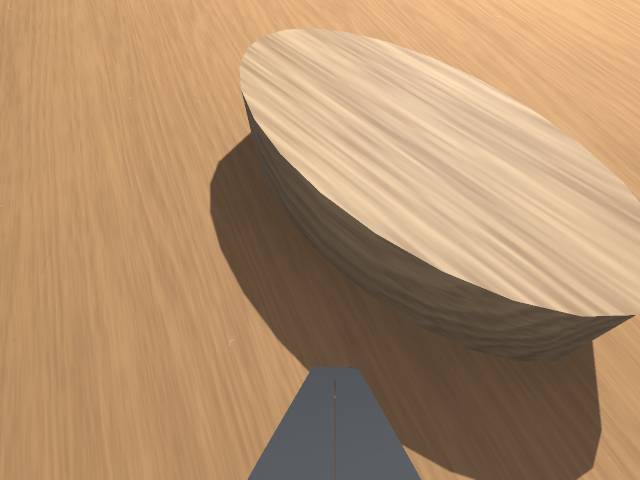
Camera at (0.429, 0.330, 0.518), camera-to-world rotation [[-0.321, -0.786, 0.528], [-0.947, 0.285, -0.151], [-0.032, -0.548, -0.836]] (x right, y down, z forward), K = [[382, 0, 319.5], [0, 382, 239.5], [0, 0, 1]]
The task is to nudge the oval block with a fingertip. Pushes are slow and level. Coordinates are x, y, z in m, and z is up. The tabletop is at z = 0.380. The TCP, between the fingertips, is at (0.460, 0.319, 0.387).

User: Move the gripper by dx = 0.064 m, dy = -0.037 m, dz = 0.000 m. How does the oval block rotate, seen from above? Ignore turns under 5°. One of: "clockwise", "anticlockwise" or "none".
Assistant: clockwise
